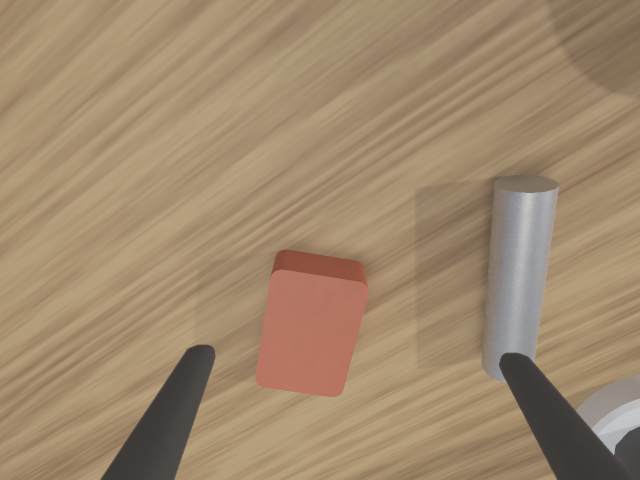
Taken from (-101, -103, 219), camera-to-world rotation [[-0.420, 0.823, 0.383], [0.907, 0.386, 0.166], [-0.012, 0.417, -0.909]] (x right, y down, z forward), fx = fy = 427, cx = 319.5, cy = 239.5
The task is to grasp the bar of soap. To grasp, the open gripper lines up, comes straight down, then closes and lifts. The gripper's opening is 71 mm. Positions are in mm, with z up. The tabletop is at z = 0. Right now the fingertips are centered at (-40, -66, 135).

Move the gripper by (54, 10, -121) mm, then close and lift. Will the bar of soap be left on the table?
No.
